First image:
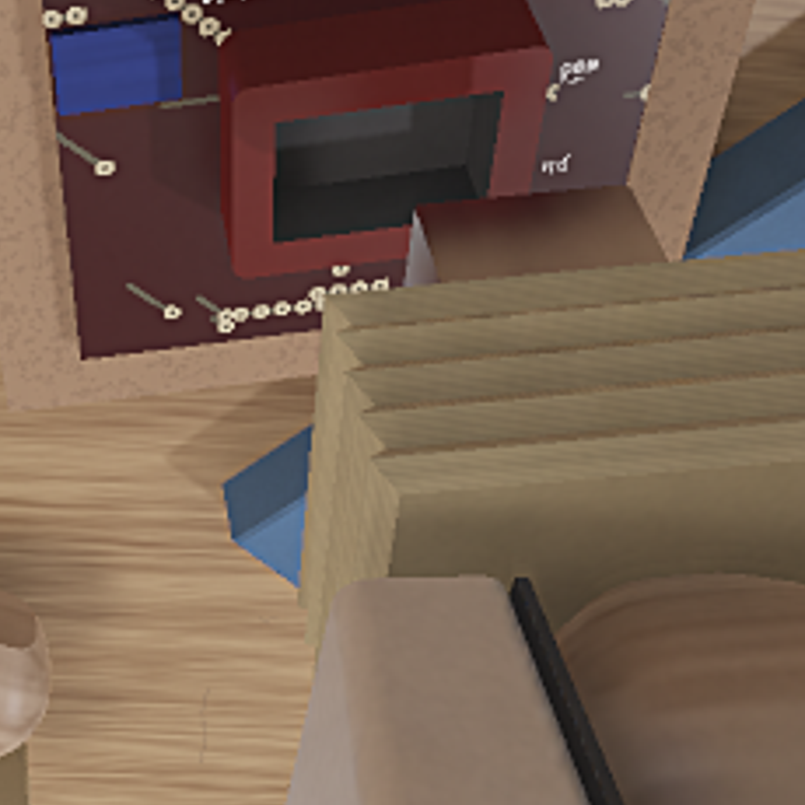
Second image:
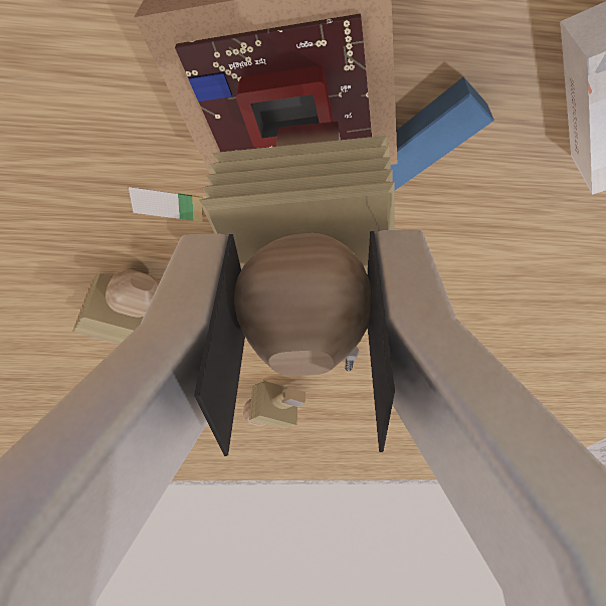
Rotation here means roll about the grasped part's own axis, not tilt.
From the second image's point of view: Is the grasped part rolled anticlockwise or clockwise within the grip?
Anticlockwise

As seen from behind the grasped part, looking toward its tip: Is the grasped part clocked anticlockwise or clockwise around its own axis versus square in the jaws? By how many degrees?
Anticlockwise, 6°

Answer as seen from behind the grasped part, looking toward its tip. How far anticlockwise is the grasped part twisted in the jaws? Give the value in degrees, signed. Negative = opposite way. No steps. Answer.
+6
